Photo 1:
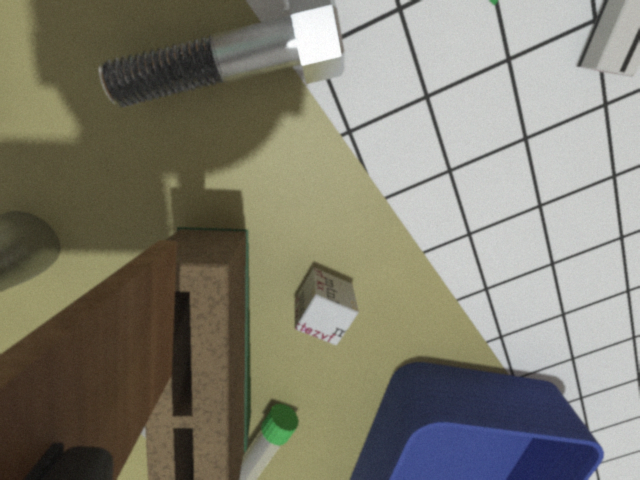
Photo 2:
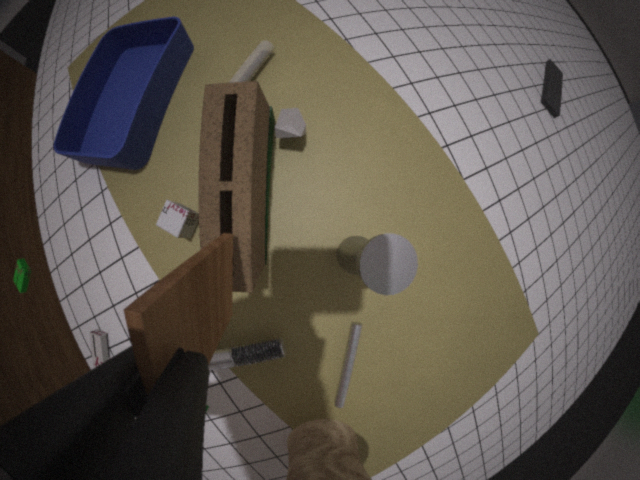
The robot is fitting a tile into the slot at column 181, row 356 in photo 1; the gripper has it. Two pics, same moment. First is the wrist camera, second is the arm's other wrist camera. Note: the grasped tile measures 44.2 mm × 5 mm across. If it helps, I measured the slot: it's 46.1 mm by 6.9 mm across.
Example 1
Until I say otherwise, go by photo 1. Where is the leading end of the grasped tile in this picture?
(165, 310)
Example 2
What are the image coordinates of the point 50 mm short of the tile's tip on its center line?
(87, 412)
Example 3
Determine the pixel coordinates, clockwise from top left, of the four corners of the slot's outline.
(168, 290), (189, 291), (192, 416), (172, 416)
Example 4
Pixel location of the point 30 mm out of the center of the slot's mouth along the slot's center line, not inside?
(151, 412)
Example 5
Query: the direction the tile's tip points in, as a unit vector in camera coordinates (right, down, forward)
[-0.06, -0.23, 0.97]
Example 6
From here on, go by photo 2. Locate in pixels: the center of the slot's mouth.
(226, 235)
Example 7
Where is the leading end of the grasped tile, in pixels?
(227, 275)
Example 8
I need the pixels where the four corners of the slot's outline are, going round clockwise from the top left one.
(219, 190), (232, 190), (234, 277), (222, 276)
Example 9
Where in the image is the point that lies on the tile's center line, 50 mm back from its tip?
(191, 326)
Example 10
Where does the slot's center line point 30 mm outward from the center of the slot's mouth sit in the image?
(206, 250)
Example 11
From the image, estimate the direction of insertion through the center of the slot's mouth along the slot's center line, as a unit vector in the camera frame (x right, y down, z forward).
[-0.06, -0.23, 0.97]
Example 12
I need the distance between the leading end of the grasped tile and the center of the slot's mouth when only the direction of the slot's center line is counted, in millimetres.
7 mm
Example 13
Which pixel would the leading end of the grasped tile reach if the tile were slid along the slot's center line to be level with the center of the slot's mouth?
(231, 270)
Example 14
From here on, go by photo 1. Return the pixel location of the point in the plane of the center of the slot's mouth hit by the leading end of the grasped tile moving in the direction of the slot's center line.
(172, 301)
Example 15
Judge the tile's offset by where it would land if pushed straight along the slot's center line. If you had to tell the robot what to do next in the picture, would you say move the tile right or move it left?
I'd say move it right.
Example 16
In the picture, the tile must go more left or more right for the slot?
More right
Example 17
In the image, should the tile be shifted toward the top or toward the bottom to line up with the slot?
Toward the bottom
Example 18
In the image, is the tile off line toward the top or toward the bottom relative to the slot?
Toward the top
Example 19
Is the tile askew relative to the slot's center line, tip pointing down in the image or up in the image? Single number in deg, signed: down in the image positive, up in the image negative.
0
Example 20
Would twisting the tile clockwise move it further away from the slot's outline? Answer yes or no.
Yes
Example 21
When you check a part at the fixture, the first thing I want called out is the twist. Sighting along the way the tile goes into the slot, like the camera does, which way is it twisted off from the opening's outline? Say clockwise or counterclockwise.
clockwise
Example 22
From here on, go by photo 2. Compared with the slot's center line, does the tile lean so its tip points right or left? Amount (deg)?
0°
